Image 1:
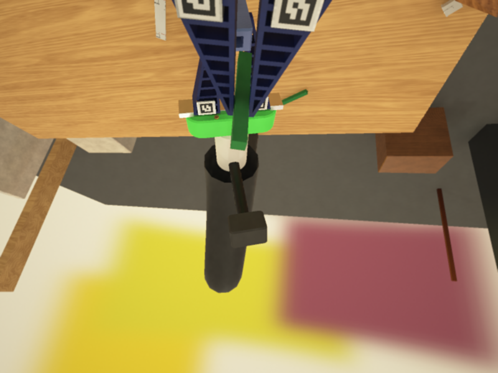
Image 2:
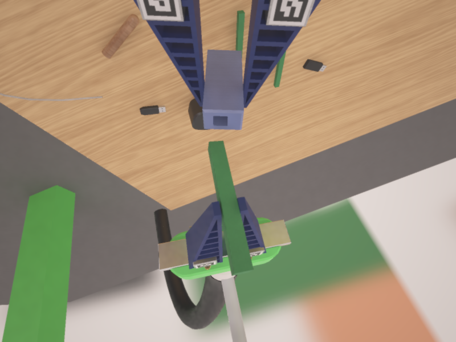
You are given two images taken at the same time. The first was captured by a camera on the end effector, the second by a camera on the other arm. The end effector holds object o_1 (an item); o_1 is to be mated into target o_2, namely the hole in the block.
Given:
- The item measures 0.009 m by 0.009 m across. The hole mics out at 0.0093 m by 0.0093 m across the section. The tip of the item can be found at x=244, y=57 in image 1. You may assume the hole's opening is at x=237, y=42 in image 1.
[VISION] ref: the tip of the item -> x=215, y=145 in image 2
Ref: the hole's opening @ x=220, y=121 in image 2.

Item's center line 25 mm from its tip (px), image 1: x=242, y=84
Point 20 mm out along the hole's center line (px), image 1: x=241, y=62
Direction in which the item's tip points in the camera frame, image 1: [0.04, -0.91, 0.42]
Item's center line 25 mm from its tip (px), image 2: x=223, y=181
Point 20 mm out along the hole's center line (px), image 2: x=219, y=146
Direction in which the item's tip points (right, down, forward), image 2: [-0.20, -0.85, 0.49]
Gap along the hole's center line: 18.0 mm
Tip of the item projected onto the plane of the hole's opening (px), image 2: x=216, y=123
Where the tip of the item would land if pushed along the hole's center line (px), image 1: x=240, y=39
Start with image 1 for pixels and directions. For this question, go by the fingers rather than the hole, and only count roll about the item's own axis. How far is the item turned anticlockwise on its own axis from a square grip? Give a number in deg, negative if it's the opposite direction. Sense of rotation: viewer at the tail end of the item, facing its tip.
-7
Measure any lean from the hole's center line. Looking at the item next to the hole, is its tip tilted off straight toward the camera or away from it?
Its tip is tilted off away from the camera.
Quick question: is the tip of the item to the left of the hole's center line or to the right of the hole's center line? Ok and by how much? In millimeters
Right, 3.0 mm
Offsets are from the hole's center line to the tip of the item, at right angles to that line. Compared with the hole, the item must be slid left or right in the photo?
Left
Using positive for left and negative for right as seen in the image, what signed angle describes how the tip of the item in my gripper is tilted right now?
-11°
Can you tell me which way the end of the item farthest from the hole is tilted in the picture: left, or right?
Left
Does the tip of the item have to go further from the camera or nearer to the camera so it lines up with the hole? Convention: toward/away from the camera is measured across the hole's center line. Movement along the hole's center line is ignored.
Further
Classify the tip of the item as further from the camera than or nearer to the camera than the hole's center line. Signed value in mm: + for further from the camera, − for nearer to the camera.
-1.3
